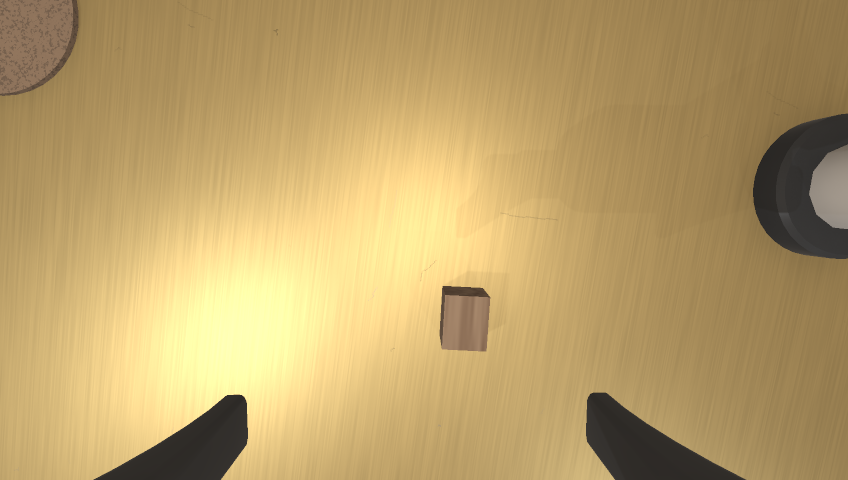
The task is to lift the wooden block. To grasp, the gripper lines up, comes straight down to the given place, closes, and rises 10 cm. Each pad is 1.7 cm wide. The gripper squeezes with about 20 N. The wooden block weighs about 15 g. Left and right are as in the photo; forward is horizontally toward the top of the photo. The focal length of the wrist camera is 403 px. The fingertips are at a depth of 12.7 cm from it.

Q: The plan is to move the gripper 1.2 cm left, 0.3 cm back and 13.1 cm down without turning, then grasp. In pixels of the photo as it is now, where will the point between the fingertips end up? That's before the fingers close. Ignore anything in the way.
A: (398, 315)

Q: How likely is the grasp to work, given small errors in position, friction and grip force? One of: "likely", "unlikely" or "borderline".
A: borderline
